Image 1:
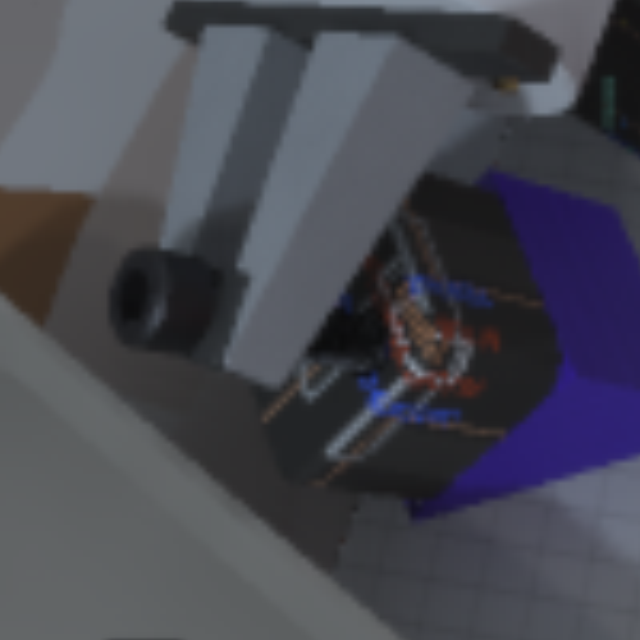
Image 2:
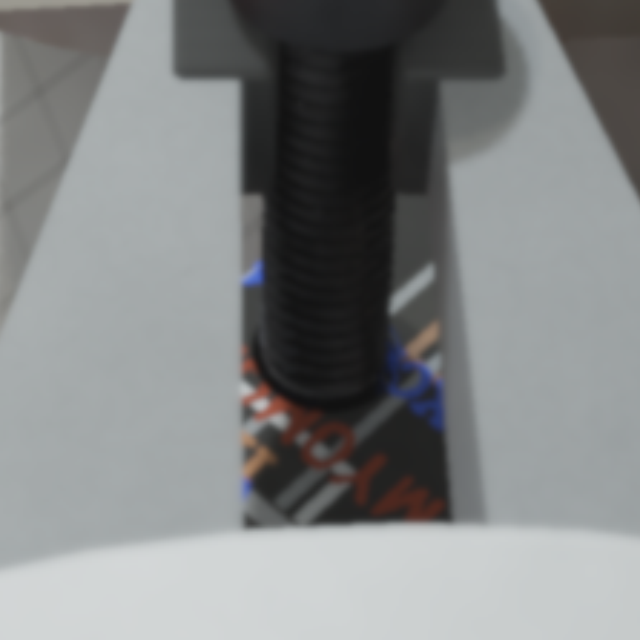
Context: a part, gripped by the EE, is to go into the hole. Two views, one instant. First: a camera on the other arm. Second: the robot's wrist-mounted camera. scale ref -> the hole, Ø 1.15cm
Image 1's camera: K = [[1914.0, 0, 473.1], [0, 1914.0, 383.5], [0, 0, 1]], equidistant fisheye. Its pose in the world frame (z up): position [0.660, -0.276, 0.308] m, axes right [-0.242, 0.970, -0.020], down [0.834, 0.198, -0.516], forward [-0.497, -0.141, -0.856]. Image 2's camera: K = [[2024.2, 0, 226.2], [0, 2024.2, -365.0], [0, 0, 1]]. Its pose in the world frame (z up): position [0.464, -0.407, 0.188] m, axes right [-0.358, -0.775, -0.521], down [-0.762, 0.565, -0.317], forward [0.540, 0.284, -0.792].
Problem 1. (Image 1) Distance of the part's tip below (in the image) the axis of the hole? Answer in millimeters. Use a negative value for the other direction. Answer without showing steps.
0
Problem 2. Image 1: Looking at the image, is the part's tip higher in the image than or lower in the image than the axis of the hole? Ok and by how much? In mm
0 mm
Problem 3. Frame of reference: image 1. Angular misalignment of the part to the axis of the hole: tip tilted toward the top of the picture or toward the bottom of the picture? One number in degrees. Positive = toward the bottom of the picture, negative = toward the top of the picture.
0
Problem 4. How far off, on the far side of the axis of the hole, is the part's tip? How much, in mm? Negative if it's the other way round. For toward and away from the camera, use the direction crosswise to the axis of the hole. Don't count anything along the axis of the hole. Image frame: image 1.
0
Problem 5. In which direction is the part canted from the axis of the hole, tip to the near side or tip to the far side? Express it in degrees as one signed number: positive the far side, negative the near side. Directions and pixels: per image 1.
0
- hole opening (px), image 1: x=368, y=344
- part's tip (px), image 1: x=368, y=343
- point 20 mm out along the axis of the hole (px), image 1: x=272, y=324
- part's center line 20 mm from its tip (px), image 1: x=272, y=323
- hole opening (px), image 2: x=325, y=350
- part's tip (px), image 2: x=324, y=350
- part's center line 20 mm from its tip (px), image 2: x=330, y=157
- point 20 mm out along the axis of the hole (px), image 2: x=332, y=157
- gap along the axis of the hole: 0 mm
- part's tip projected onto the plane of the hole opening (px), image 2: x=323, y=352
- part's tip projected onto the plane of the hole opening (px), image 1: x=369, y=344
